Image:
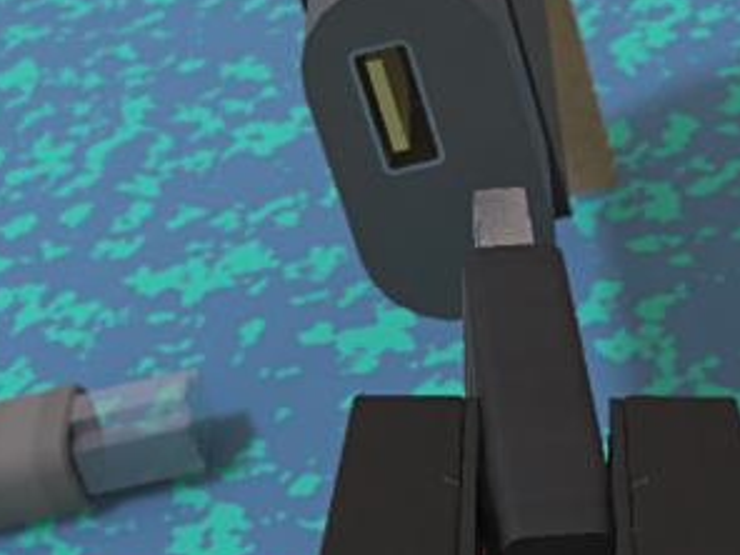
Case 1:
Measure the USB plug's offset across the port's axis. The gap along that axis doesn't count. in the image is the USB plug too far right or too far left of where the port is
too far right

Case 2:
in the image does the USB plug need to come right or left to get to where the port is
left

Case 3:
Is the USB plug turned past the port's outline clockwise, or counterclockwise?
clockwise

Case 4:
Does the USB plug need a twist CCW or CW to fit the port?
It needs a 13° twist CCW.

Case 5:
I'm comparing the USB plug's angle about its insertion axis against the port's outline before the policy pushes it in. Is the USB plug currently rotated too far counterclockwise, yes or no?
No.

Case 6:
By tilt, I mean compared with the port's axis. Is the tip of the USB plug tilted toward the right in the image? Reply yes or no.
no

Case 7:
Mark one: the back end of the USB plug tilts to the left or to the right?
right

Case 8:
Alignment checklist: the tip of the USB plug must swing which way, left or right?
right

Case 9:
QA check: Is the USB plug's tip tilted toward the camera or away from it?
The tip is tilted 2° toward the camera.

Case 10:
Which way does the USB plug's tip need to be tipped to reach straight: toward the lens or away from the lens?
Away from the lens, by 2°.

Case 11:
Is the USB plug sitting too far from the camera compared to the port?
Yes
